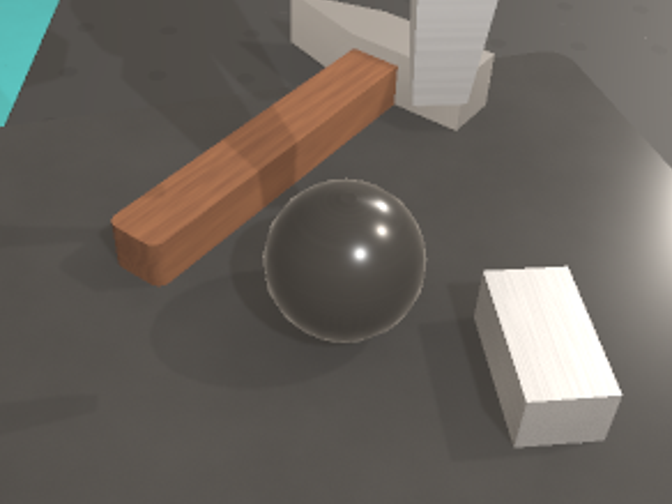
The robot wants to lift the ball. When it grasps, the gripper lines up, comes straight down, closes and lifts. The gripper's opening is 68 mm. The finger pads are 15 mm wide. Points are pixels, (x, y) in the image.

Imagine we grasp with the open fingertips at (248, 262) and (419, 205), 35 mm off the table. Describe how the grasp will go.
It's held firmly, and lifts cleanly.
